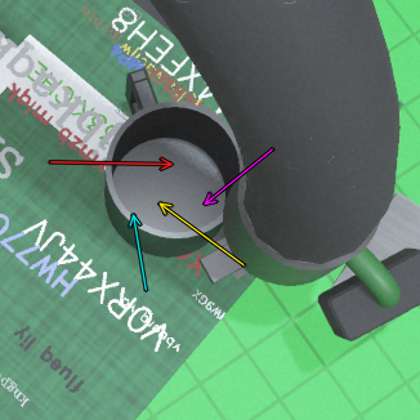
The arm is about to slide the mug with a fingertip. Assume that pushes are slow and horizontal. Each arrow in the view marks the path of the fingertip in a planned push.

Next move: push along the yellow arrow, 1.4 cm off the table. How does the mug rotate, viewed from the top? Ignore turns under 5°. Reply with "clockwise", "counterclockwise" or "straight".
clockwise

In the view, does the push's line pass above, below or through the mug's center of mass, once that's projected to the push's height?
Below it

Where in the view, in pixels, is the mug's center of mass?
(167, 176)
